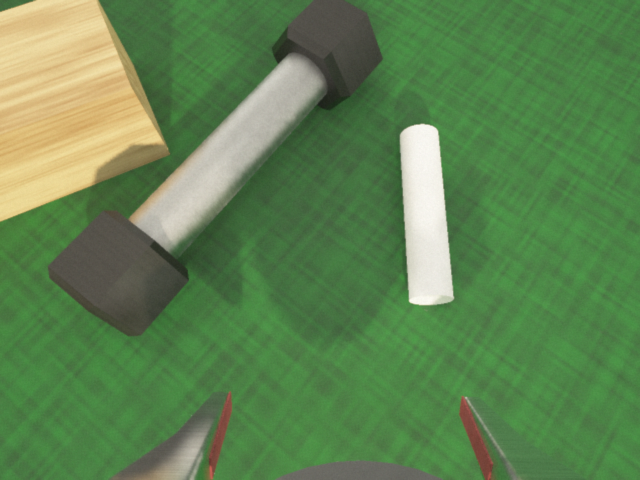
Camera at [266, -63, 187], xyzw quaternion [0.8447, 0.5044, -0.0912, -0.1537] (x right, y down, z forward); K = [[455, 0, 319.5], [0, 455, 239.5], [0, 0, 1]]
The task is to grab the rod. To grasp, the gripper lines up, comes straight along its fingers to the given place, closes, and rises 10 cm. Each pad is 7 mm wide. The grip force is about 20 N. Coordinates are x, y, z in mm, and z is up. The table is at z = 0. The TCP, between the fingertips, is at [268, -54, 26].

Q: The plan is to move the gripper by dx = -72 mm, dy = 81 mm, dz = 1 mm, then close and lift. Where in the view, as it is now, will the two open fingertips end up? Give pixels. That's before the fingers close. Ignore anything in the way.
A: [339, 136] and [524, 139]

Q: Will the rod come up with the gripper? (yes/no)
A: no

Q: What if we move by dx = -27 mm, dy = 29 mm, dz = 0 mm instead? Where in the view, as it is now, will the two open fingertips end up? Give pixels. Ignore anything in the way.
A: [272, 290] and [482, 294]

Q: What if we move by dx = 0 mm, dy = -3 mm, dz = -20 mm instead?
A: [233, 406] and [437, 410]

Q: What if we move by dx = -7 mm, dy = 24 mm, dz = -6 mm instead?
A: [286, 348] and [498, 352]
